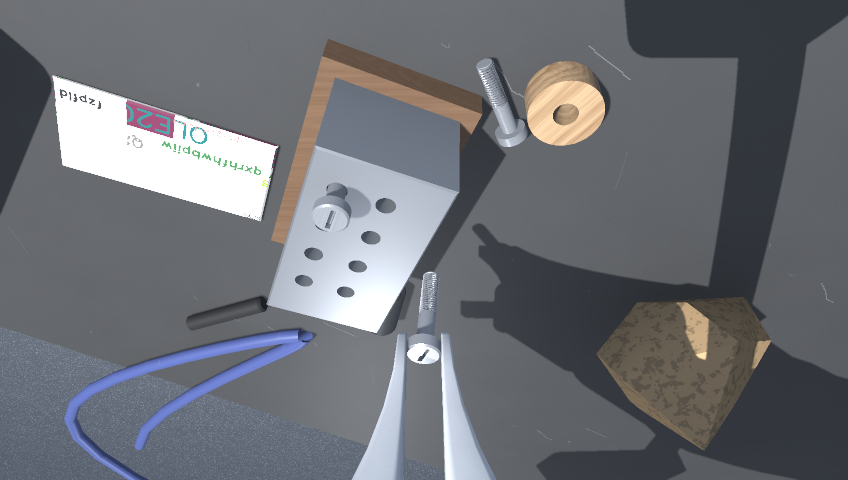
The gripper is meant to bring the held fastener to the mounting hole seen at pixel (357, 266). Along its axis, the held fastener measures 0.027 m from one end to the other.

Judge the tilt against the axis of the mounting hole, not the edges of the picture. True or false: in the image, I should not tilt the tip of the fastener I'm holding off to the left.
False

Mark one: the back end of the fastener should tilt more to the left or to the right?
right

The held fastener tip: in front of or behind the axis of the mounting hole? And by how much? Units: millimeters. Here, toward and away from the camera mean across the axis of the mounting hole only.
Behind, 0.6 mm

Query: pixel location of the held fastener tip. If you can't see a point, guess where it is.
(431, 276)

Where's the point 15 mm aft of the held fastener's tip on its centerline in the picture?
(427, 317)

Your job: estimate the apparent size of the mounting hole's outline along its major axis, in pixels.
19 px

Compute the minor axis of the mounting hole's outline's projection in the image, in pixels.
12 px

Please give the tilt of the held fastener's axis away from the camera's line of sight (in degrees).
50.1 degrees

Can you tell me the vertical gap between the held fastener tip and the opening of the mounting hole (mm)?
0.2 mm

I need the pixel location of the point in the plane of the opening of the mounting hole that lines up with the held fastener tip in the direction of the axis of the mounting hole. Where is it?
(431, 275)

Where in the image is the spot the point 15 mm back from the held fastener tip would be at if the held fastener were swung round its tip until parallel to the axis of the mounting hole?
(429, 317)

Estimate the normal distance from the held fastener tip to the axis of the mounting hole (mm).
22.0 mm
